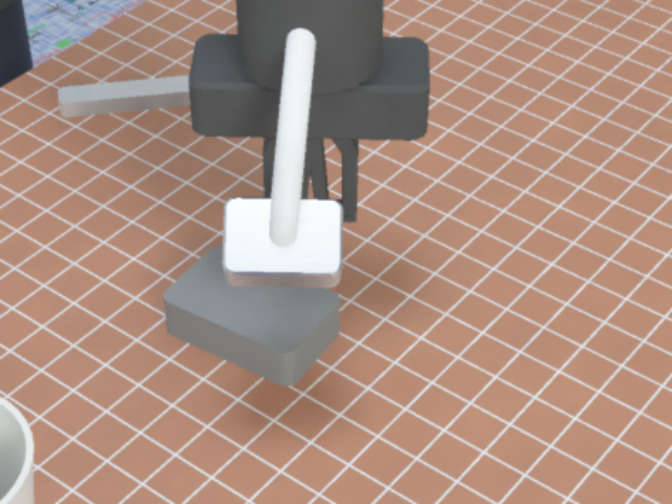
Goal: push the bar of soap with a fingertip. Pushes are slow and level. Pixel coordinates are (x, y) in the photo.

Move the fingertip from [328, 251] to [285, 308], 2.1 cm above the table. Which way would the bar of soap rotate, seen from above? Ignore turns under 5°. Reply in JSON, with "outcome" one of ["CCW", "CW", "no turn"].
{"outcome": "CW"}
